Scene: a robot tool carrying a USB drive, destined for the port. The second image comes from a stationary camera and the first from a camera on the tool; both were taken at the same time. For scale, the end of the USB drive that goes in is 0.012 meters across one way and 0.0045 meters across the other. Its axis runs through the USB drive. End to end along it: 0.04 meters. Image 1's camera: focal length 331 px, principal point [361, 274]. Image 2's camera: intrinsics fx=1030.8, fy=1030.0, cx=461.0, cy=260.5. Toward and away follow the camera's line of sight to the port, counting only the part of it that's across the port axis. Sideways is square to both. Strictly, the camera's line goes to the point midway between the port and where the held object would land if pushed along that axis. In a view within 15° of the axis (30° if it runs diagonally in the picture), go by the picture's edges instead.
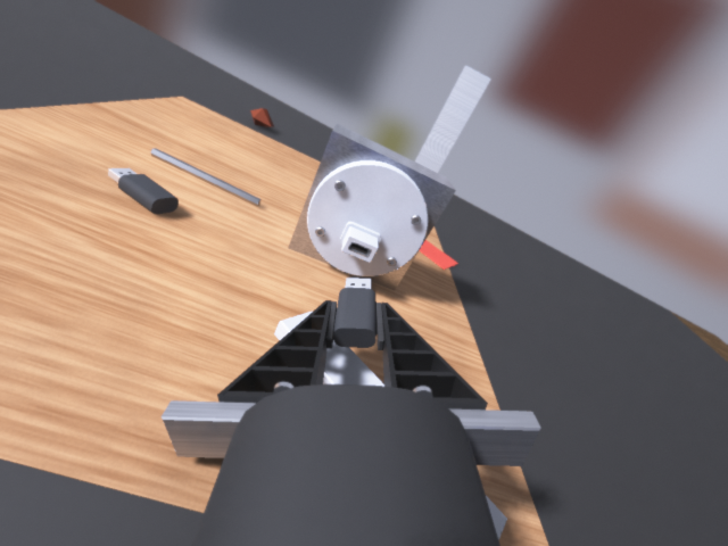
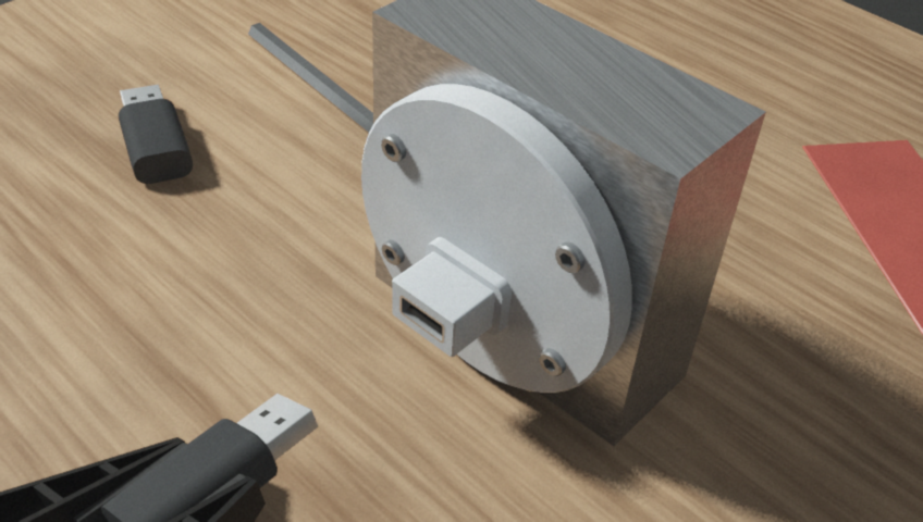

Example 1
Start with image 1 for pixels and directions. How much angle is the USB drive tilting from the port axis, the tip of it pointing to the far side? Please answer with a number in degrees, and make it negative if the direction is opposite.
-1
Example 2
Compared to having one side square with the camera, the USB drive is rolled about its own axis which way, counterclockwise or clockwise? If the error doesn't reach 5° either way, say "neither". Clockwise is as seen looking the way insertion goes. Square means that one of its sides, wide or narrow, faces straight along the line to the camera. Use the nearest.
neither
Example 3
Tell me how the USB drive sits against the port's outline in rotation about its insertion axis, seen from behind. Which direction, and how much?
Counterclockwise, 22 degrees
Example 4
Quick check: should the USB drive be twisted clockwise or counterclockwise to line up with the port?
clockwise
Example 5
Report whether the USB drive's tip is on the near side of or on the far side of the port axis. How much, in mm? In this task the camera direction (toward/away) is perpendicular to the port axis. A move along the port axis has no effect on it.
0 mm
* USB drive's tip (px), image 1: [358, 281]
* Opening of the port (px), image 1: [359, 249]
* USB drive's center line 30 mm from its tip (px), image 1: [355, 321]
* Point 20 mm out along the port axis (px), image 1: [359, 266]
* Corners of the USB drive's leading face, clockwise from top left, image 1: [346, 277], [370, 278], [370, 286], [346, 285]
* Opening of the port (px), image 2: [421, 318]
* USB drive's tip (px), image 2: [298, 409]
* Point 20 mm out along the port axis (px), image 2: [354, 368]
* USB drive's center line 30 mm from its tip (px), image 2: [173, 503]
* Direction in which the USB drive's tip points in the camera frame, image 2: [0.68, -0.50, 0.54]
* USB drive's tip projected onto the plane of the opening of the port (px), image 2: [422, 318]
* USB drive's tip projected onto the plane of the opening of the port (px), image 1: [360, 249]
